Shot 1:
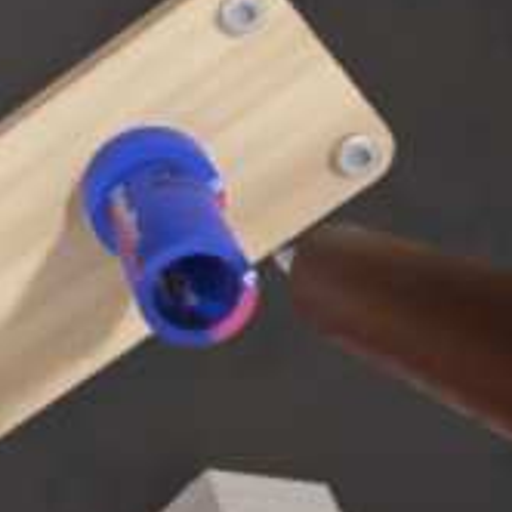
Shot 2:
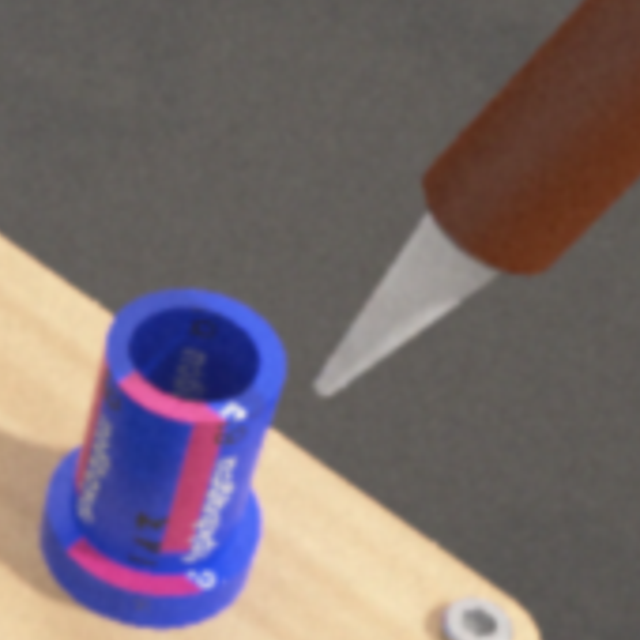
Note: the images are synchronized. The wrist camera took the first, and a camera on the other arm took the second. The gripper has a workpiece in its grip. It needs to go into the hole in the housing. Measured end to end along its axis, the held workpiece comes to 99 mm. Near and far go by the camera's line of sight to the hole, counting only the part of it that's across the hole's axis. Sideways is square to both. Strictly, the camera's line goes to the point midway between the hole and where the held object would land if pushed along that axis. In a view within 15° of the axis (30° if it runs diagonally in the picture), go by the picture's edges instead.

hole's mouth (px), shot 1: [196, 292]
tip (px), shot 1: [279, 254]
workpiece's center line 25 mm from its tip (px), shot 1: [362, 289]
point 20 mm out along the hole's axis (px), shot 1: [246, 401]
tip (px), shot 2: [322, 388]
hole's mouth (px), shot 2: [194, 354]
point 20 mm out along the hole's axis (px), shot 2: [238, 183]
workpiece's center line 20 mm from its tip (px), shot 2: [483, 222]
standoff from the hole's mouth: 4 mm
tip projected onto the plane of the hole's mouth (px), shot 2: [311, 424]
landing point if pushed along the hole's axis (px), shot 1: [267, 234]
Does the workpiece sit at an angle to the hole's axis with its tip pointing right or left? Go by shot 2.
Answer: left
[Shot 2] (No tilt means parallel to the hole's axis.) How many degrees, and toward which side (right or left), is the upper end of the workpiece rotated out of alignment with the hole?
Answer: 22° to the right
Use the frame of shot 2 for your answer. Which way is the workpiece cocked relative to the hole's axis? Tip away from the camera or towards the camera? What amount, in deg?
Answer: towards, 11°
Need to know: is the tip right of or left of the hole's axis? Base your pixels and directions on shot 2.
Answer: right
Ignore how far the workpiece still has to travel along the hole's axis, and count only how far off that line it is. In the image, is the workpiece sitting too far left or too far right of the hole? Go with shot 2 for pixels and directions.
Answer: Right
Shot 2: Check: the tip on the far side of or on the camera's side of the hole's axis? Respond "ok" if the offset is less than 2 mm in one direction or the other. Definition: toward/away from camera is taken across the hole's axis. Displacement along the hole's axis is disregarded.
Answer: camera's side
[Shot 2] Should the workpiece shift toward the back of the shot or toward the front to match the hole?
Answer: Toward the back
